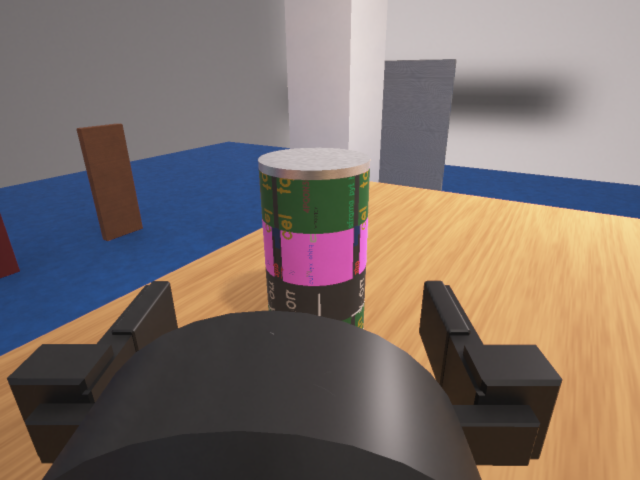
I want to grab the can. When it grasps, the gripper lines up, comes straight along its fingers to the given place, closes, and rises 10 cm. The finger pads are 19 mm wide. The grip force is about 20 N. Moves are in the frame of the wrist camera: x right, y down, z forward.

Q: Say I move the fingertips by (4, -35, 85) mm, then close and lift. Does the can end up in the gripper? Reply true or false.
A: false
